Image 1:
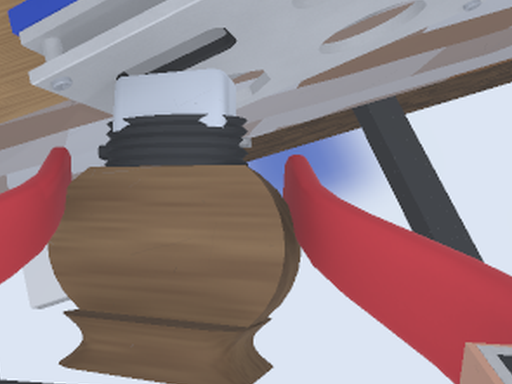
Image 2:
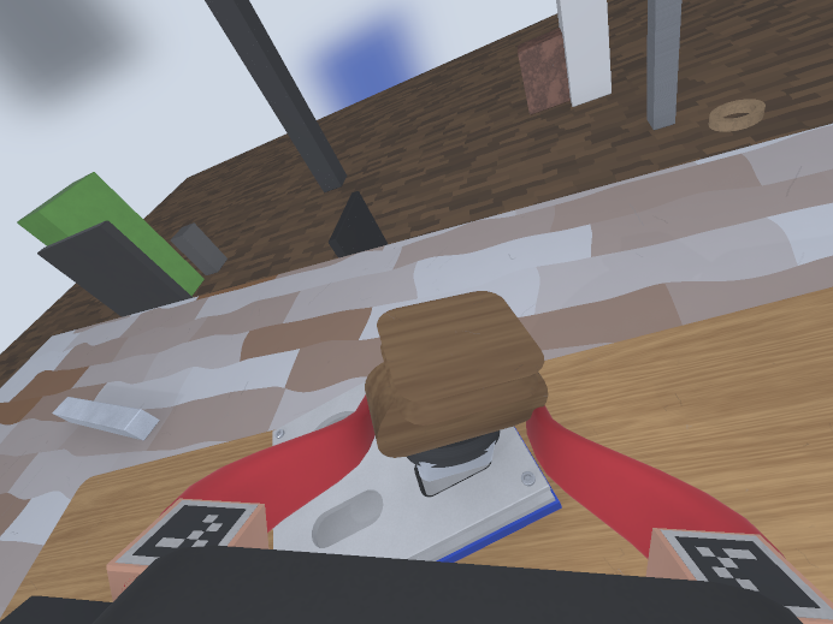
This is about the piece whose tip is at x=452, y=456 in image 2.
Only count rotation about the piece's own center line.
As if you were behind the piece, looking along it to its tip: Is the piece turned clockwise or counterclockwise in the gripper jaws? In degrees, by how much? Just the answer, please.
counterclockwise, 20.2°
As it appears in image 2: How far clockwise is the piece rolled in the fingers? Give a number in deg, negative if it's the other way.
-20.2
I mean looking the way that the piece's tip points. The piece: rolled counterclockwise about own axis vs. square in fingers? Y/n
yes
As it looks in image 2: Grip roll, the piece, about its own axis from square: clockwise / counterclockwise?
counterclockwise
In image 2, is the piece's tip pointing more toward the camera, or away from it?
away
